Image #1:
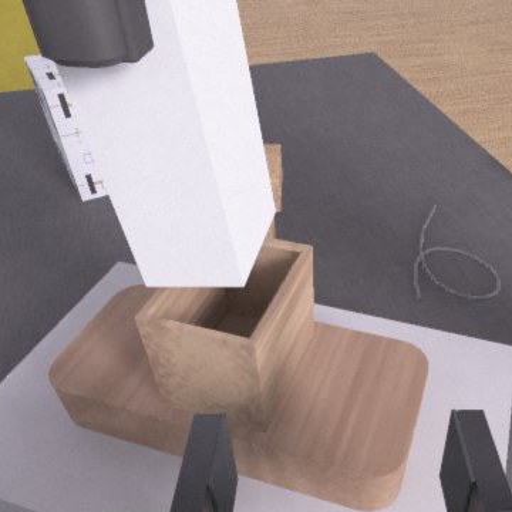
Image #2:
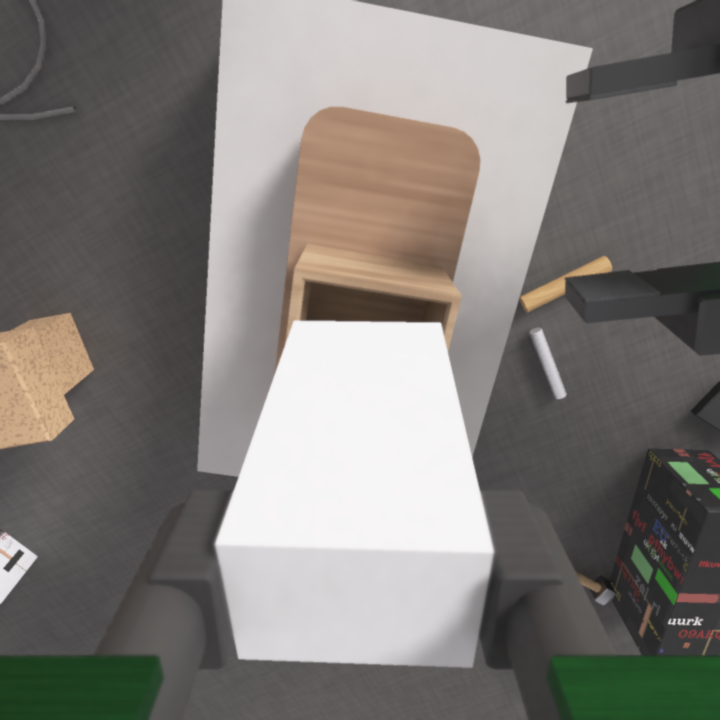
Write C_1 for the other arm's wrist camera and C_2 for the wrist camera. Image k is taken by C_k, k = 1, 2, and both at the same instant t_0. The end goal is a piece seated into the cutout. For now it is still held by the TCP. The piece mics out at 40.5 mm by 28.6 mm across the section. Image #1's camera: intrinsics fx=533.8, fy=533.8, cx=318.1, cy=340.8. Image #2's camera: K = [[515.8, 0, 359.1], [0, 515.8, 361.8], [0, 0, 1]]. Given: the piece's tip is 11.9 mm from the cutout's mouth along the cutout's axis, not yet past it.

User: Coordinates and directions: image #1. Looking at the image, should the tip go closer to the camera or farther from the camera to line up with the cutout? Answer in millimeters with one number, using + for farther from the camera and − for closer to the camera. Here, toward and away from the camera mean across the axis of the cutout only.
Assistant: -1.6
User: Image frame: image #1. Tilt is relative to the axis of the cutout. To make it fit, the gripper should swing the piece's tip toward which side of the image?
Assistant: Left
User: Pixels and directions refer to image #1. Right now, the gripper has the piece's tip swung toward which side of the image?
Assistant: Right
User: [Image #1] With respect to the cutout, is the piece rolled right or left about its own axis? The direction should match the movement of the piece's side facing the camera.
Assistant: right
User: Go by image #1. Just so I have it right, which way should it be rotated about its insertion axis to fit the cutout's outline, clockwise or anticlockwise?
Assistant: Clockwise
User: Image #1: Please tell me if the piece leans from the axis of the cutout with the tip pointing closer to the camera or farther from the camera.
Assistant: closer
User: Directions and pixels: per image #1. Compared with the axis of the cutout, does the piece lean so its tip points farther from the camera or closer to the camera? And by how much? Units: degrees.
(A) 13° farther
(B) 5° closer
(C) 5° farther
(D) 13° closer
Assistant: B
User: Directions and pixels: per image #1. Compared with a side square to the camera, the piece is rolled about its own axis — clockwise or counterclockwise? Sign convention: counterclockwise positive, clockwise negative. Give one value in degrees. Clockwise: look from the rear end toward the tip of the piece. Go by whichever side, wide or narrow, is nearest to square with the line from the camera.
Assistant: -25
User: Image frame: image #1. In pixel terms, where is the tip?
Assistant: (215, 246)
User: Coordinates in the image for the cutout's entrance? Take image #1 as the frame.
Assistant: (230, 279)
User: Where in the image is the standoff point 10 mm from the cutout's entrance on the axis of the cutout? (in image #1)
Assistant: (226, 253)
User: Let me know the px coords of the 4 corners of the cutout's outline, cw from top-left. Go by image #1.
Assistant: (215, 233), (299, 249), (248, 335), (150, 312)
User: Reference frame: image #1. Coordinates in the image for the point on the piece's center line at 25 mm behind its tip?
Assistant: (193, 167)
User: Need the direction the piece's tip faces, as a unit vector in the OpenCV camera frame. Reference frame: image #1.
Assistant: [0.11, 0.74, 0.67]
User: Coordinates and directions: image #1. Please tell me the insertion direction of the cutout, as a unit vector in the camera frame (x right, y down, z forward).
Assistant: [0.00, 0.70, 0.71]
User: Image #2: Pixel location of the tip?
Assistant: (366, 367)
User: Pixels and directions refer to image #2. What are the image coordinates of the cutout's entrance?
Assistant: (367, 342)
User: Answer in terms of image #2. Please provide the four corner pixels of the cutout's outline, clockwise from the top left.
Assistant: (304, 281), (448, 305), (425, 398), (292, 377)
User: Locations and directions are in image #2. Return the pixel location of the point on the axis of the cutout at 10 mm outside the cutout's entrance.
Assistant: (368, 354)
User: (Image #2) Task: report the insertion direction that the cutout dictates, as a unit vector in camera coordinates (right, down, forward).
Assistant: [0.00, -0.39, 0.92]
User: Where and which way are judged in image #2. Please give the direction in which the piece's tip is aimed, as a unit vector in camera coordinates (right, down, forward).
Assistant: [0.04, -0.49, 0.87]
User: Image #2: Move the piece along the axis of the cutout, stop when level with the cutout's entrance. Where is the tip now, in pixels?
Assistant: (366, 351)
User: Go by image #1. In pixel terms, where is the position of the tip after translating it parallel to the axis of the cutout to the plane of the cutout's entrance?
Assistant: (221, 277)
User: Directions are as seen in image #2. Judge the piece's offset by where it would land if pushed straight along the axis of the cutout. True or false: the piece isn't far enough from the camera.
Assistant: False
